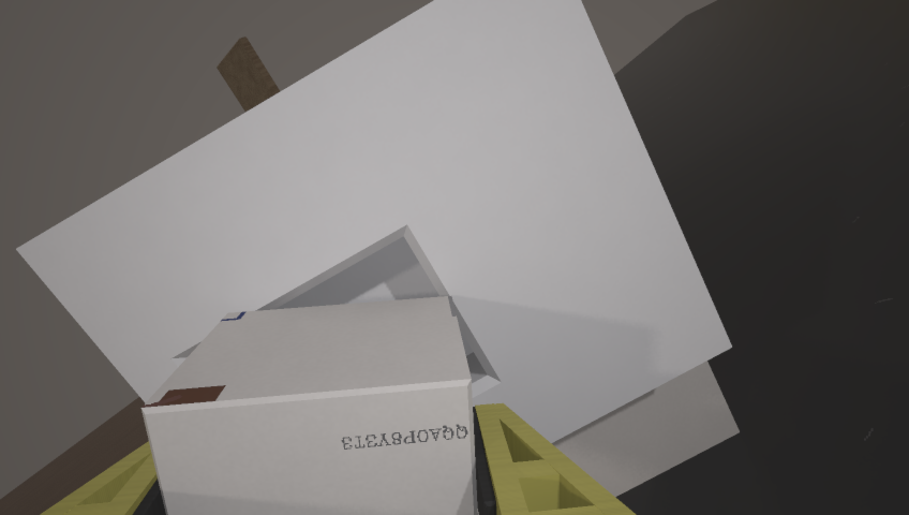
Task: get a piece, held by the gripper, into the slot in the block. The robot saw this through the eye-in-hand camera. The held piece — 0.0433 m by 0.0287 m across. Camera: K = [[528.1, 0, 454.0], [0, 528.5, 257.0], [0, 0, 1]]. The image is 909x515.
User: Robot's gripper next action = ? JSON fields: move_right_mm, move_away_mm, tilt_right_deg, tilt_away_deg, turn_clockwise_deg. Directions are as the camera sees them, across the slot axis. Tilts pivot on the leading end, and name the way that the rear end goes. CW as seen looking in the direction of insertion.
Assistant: {"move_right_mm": -1.4, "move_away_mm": 0.7, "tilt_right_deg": 0, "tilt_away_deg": 0, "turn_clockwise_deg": -26}
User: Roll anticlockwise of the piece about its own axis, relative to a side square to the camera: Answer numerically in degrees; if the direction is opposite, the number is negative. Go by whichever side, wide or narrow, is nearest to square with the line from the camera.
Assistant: 18
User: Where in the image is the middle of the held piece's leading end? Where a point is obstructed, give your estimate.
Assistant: (349, 369)
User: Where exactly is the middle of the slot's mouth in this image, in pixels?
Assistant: (341, 370)
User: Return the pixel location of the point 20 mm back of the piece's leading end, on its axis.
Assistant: (336, 425)
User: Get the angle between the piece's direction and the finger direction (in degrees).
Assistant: 0
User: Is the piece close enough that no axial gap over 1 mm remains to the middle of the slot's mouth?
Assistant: Yes
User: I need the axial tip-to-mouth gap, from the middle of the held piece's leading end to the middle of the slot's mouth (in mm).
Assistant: 0.2
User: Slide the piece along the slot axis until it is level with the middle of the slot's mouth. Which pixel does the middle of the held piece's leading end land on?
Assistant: (349, 369)
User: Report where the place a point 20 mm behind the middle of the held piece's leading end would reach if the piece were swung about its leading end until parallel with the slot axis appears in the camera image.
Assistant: (336, 425)
